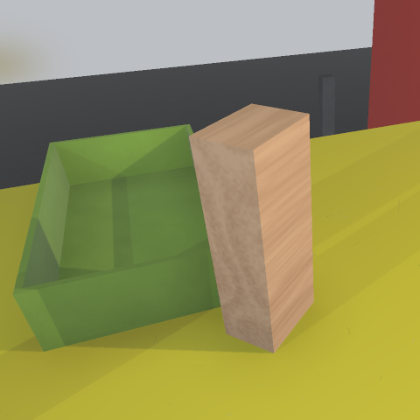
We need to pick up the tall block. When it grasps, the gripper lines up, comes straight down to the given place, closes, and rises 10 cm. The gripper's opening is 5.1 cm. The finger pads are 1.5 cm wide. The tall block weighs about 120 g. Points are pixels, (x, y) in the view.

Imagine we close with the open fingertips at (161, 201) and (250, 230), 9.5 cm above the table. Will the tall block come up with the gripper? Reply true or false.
false
